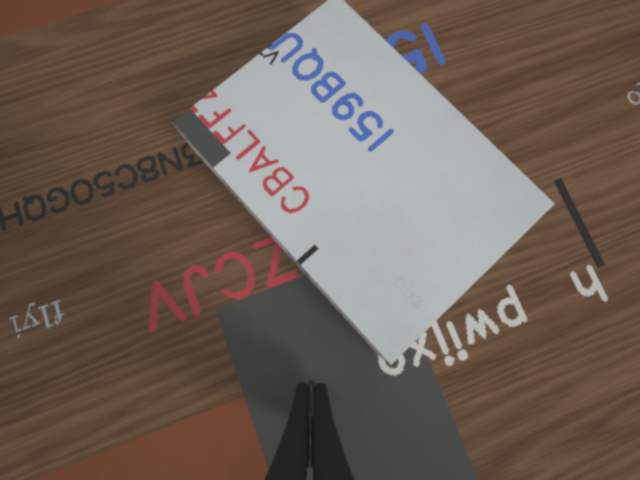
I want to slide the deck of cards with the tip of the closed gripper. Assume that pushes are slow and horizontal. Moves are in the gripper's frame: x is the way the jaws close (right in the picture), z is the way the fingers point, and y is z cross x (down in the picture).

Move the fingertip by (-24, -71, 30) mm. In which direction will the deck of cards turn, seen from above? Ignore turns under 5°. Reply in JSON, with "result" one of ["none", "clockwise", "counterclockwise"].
{"result": "clockwise"}
